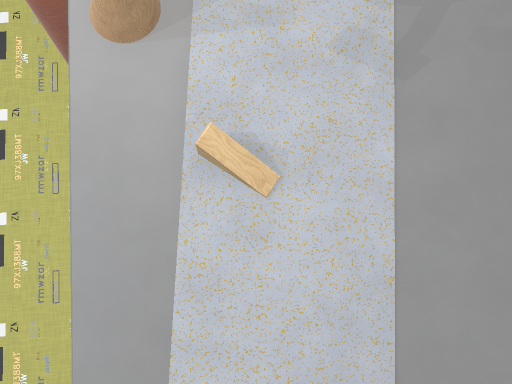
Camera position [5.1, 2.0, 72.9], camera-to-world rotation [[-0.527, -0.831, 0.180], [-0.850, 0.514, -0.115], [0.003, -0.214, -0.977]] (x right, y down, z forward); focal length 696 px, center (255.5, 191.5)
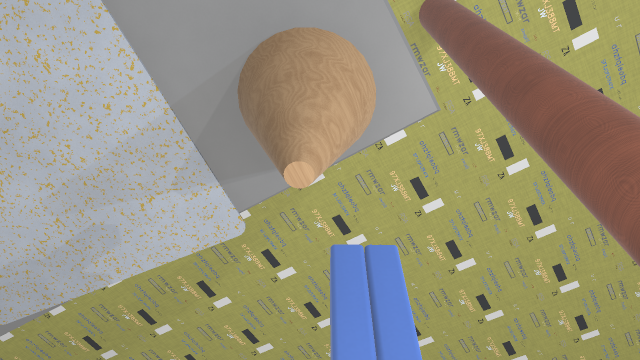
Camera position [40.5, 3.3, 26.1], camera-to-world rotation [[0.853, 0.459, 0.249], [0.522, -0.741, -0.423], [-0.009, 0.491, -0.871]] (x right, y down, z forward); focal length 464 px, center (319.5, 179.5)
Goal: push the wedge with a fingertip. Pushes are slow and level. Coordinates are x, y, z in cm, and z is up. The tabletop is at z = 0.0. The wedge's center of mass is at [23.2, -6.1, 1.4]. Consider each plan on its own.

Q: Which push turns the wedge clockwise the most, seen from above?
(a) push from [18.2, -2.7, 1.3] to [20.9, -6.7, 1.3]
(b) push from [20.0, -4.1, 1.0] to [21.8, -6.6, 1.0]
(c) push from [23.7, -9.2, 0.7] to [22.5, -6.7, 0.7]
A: (c)

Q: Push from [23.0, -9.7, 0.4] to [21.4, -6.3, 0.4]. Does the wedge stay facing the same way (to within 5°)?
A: No.

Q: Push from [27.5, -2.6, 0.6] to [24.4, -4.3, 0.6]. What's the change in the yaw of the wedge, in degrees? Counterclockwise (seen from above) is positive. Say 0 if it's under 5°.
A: 9

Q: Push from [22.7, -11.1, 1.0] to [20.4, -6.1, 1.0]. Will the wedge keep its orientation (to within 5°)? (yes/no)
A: no

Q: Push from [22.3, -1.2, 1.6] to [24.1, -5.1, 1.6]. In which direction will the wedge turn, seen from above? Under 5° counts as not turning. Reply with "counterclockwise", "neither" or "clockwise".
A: clockwise

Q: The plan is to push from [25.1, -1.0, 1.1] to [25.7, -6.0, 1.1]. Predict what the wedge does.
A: It slides, and turns clockwise by about 35° (seen from above).

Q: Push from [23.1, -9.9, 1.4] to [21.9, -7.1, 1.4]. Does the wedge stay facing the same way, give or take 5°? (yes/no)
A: no

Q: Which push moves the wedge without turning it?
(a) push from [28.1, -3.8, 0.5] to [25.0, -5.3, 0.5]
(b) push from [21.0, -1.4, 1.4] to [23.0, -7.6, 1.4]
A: (a)
